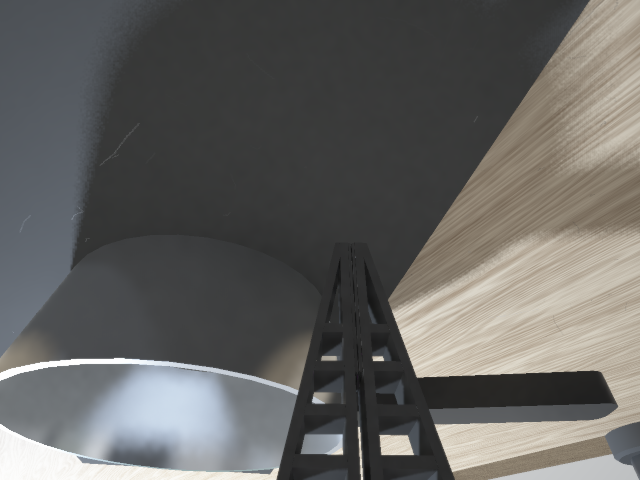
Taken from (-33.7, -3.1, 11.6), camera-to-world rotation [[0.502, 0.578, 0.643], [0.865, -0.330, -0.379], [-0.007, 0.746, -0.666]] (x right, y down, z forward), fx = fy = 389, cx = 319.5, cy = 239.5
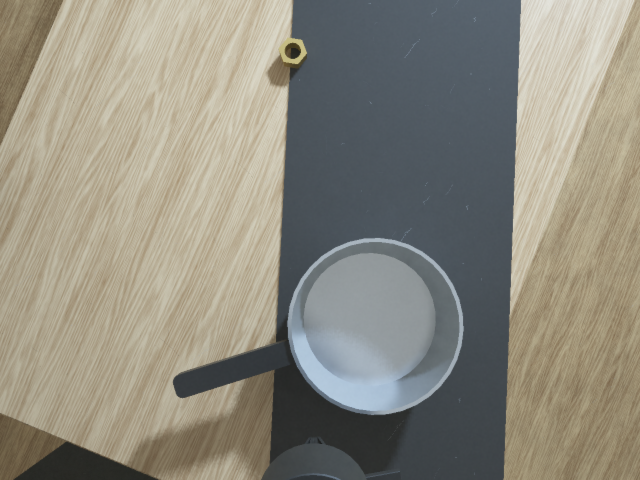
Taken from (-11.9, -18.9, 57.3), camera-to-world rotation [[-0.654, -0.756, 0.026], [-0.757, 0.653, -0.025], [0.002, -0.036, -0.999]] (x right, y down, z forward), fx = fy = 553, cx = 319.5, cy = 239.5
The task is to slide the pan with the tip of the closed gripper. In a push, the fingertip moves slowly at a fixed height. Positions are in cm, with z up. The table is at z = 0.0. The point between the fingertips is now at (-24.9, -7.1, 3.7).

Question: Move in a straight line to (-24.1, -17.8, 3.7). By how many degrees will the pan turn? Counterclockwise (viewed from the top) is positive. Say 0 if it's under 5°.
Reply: 30
